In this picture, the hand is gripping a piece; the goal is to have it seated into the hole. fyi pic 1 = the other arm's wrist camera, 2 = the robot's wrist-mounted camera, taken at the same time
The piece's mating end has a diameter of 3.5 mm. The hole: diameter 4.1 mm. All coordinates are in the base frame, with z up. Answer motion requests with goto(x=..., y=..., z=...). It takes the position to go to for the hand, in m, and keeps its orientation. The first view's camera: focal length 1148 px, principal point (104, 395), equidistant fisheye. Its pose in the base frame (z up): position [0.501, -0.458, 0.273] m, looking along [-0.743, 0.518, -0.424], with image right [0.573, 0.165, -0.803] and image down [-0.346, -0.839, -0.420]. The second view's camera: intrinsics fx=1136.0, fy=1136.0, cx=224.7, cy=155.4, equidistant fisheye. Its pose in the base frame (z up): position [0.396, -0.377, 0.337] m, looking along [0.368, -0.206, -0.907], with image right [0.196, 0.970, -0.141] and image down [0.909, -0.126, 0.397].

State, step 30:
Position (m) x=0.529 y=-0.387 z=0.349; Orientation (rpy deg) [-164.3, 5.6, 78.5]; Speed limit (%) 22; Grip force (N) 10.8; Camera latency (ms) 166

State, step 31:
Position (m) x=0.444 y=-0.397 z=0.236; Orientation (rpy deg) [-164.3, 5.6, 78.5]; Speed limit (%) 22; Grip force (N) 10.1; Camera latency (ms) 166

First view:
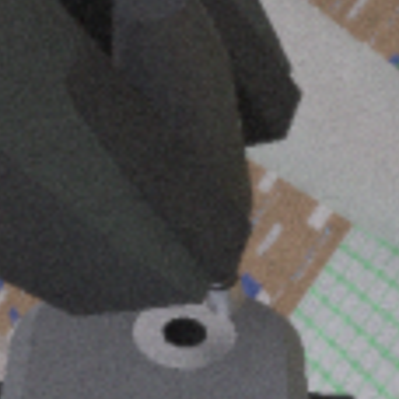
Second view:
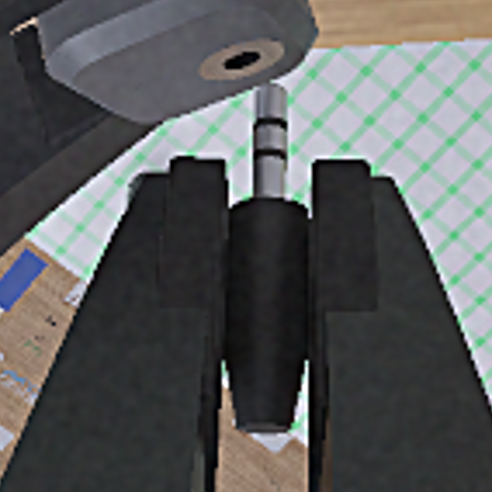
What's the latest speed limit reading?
22%
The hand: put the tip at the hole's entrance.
goto(x=0.440, y=-0.399, z=0.237)
